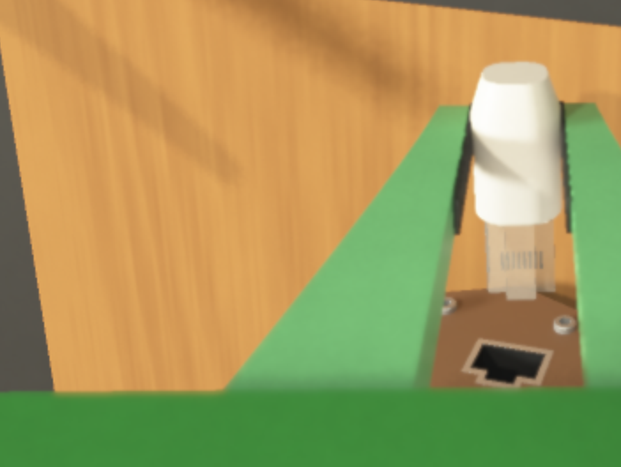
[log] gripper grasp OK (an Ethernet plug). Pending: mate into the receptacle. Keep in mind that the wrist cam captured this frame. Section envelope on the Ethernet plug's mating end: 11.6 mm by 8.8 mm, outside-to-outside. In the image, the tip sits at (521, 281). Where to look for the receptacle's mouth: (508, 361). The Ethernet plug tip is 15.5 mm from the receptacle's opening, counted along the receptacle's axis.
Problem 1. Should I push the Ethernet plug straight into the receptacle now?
No. Turn the Ethernet plug 15° clockwise, as seen from its back end. Shift the Ethernet plug 2.9 mm to the left and 1.0 mm toward the viewer. Then push it straight in.
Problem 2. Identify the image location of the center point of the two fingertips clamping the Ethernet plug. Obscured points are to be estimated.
(517, 116)
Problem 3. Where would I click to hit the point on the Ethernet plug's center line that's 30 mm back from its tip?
(516, 124)
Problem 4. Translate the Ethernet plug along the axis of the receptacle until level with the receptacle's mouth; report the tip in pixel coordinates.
(524, 356)
